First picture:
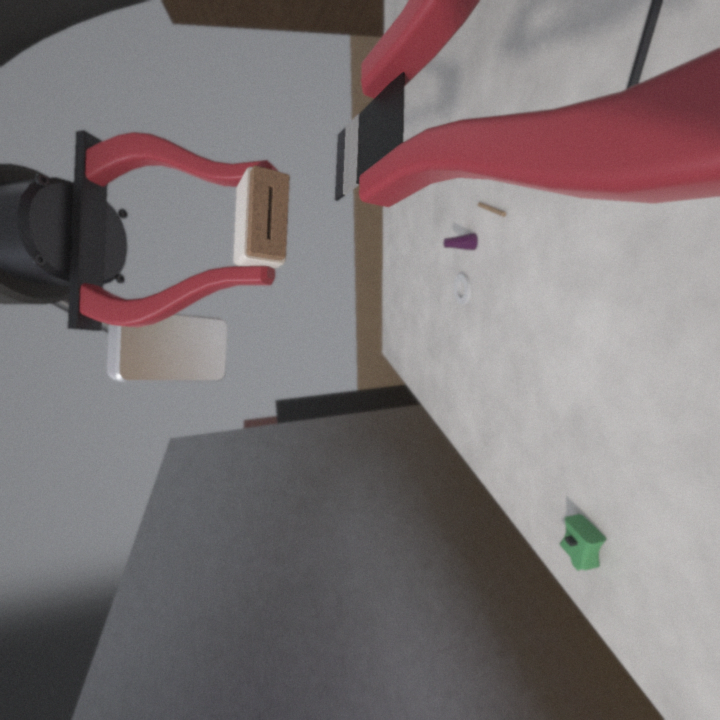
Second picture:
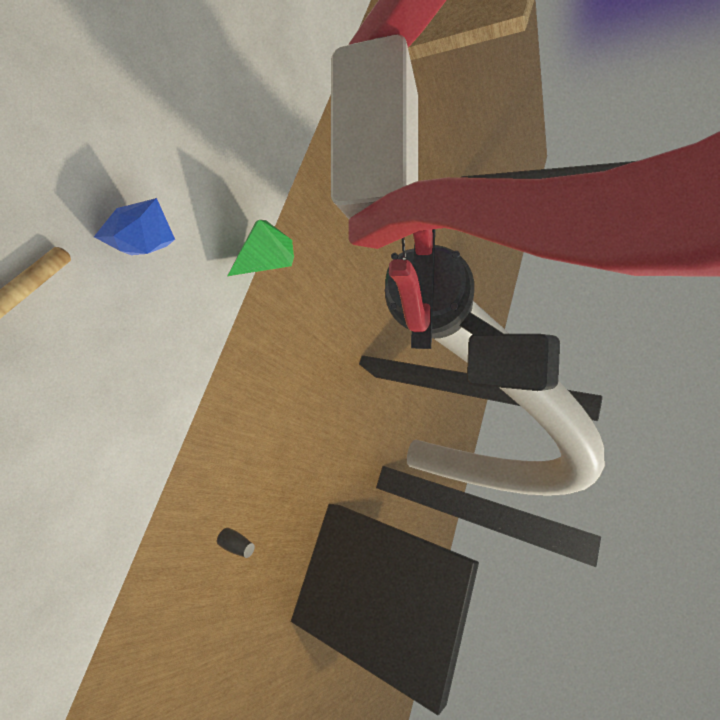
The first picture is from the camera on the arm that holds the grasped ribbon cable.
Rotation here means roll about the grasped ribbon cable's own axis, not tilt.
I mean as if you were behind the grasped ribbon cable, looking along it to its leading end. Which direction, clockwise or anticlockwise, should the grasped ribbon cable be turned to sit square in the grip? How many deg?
6° anticlockwise
